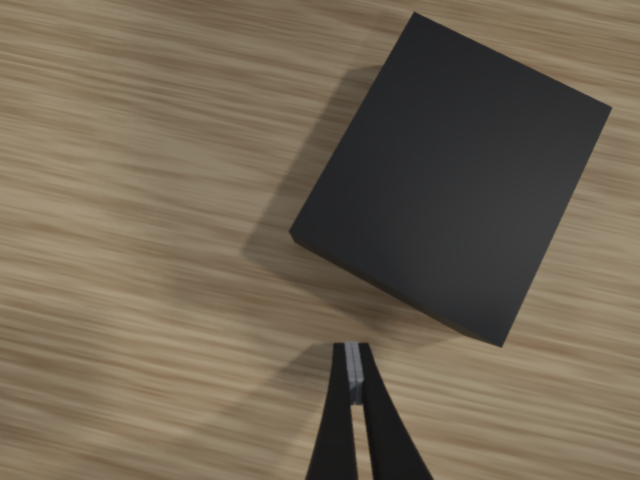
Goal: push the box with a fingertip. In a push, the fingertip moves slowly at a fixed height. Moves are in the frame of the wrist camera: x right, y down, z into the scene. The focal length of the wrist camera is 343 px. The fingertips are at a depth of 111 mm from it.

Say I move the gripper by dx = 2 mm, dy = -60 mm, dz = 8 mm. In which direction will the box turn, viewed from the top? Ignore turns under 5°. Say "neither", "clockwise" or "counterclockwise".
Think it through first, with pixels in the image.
The push goes from (350, 352) to (352, 172).
In the image, it goes mostly up.
The center of mass is at (440, 180). Projected to the push's height, it's at (434, 186).
The push's line passes left of the center of mass.
Pushing up, left of the center of mass, turns it clockwise.
Answer: clockwise

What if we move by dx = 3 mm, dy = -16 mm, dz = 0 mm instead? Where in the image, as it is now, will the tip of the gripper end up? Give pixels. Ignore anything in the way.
(360, 304)

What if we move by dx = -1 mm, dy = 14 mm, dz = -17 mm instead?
(350, 422)

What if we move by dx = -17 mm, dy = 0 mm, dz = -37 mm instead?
(286, 410)

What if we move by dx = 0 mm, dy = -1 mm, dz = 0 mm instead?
(350, 348)

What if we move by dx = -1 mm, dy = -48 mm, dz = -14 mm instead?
(352, 197)
